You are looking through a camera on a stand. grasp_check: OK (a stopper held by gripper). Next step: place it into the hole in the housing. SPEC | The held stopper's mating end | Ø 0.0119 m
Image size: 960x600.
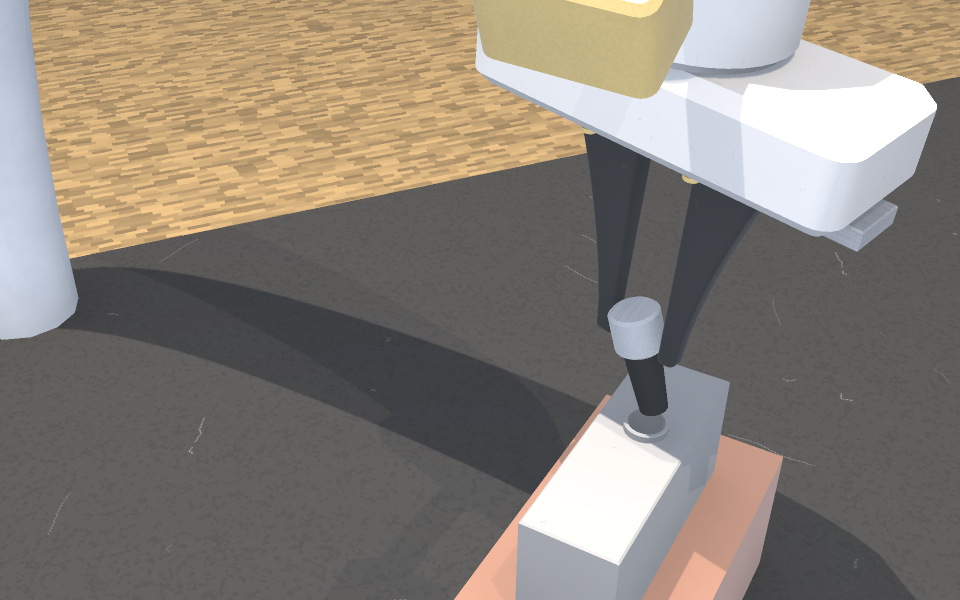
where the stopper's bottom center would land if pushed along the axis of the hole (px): (652, 420)
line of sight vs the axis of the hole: 49°
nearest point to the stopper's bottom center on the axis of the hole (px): (648, 408)

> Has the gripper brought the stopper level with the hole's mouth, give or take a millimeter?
no
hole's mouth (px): (646, 421)

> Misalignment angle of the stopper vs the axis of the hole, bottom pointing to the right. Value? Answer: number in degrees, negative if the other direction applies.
15

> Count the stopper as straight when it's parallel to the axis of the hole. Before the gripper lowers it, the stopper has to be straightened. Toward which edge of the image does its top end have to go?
Right
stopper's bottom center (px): (653, 407)

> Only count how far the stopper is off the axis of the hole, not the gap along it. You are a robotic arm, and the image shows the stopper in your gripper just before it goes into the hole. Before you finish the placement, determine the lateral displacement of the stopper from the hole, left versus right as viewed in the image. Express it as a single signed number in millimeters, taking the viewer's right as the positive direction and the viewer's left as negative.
+2 mm

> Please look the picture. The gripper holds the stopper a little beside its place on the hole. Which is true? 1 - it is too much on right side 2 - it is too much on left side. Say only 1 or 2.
1
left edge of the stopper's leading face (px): (639, 408)
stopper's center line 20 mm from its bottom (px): (643, 357)

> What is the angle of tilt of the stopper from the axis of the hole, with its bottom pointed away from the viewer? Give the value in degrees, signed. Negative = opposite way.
-1
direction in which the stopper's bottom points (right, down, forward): [0.24, 0.84, 0.49]
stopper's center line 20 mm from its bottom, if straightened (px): (659, 359)
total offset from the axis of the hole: 2 mm
